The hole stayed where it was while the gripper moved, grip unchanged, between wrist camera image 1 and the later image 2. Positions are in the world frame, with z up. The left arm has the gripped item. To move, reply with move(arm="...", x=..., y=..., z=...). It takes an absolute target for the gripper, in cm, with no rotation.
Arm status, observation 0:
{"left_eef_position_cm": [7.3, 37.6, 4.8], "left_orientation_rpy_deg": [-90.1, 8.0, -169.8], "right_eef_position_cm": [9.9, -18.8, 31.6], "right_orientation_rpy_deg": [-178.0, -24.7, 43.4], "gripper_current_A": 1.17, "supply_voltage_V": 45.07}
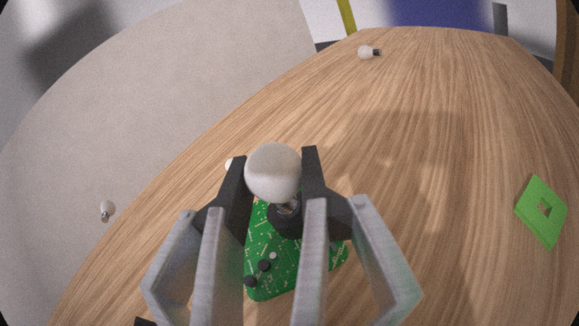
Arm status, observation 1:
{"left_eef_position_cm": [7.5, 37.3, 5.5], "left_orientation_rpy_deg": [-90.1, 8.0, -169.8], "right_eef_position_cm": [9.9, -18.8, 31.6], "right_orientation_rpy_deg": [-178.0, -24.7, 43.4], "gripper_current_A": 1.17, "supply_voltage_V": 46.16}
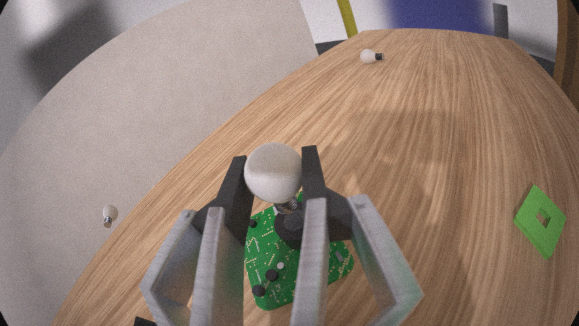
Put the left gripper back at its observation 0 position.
move(arm="left", x=7.3, y=37.6, z=4.8)
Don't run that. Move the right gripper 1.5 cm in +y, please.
move(arm="right", x=9.9, y=-17.3, z=31.6)
